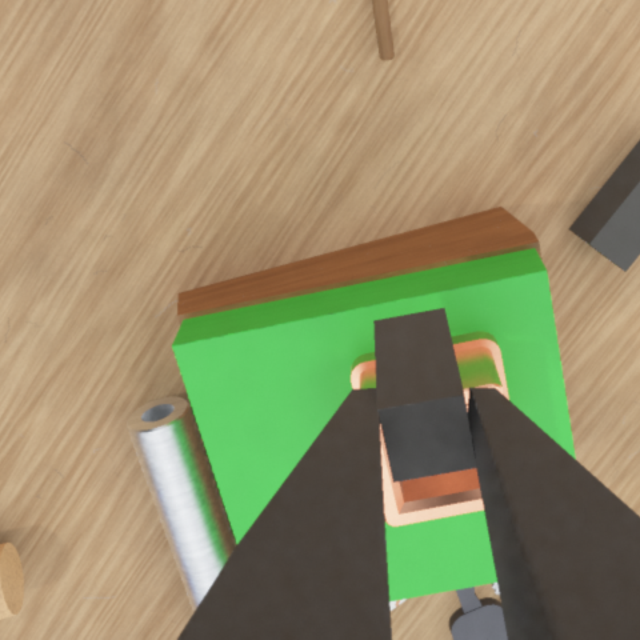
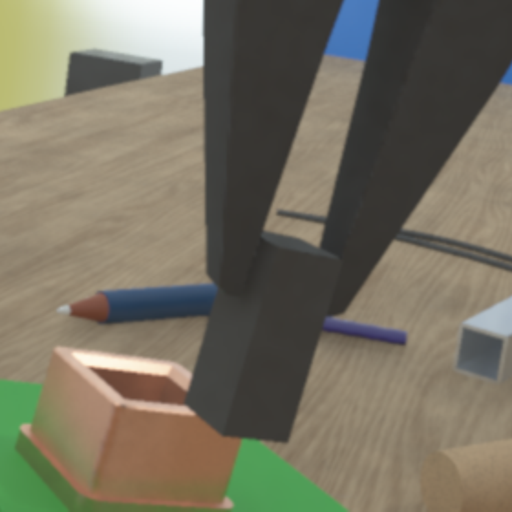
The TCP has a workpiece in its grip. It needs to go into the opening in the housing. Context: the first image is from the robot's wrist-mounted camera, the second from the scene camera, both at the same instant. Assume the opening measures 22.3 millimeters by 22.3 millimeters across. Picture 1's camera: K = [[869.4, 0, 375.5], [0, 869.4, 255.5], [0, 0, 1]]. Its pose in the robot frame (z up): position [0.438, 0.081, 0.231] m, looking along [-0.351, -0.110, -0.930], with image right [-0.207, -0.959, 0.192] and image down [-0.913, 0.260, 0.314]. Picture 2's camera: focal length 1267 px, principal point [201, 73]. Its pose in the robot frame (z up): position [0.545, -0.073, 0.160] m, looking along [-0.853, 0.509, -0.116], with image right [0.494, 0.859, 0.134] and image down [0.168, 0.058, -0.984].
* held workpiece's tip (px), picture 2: [235, 424]
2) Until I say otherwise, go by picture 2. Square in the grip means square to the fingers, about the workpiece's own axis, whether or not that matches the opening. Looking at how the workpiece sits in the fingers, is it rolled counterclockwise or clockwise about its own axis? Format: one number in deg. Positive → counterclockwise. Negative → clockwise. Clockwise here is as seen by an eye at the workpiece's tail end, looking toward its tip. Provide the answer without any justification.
11
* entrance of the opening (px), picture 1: [442, 458]
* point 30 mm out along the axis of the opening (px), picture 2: [190, 244]
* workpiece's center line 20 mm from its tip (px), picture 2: [265, 322]
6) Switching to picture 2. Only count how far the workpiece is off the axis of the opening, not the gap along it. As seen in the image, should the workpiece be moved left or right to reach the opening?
Left
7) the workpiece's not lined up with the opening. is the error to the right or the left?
to the right
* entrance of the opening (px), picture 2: [149, 381]
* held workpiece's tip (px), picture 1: [415, 345]
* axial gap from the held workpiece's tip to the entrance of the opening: 4.1 mm
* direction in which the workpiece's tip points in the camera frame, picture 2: [-0.28, 0.96, 0.02]
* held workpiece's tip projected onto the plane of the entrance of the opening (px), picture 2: [228, 444]
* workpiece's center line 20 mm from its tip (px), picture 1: [421, 393]
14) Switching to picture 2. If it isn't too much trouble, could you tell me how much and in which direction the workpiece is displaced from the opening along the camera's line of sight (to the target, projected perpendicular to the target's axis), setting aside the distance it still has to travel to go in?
25.4 mm toward the camera
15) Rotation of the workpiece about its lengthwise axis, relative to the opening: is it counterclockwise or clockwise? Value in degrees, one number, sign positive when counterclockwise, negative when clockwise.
-1
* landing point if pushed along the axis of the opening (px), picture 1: [414, 337]
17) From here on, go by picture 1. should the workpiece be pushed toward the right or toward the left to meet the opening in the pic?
toward the right
